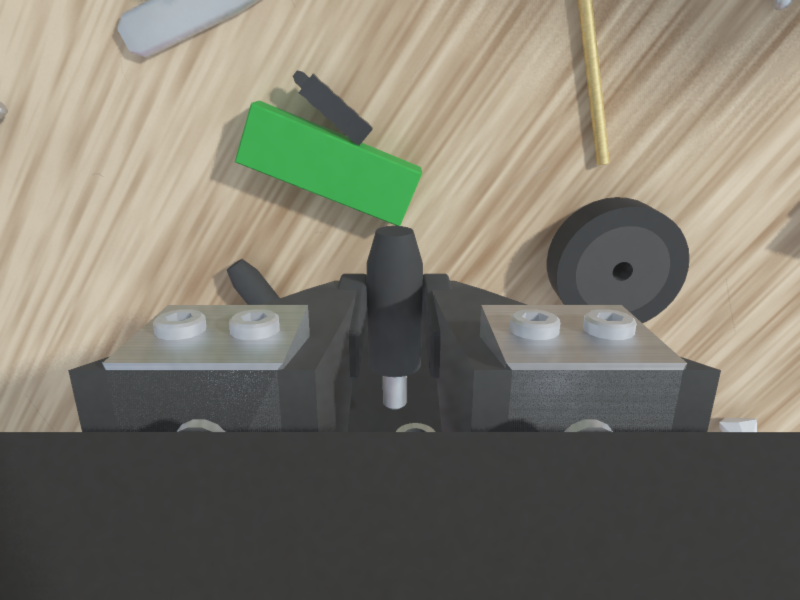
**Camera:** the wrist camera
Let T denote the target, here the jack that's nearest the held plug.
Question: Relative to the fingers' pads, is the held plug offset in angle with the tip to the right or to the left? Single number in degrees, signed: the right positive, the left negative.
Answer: 0

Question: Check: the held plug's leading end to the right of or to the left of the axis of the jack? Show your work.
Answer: Tip at [394, 404], jack at [415, 435]
Gap along the axis ≈ 7.7 mm
Pushed straight in, it lands at [394, 431]
Its miss has a component of 21.2 px to the left
Scale that way ≈ 4.21 px/mm
Offset = 21.2 / 4.21 = 5.0 mm
Answer: Left

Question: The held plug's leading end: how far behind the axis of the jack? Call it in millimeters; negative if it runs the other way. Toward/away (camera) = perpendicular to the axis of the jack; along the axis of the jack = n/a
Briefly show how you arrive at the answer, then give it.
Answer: Tip at [394, 404], jack at [415, 435]
Gap along the axis ≈ 7.7 mm
Pushed straight in, it lands at [394, 431]
Its miss has a component of 3.6 px away from the viewer
Scale that way ≈ 2.59 px/mm
Offset = 3.6 / 2.59 = 1.4 mm
Answer: 1.4

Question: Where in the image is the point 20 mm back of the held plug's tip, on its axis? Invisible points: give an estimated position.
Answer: [394, 327]

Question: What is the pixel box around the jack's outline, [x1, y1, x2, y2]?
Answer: [403, 428, 428, 443]

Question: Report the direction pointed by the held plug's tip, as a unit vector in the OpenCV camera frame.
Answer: [0.00, 0.91, 0.41]

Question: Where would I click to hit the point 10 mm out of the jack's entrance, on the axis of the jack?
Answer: [416, 400]

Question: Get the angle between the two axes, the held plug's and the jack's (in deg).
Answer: 0°
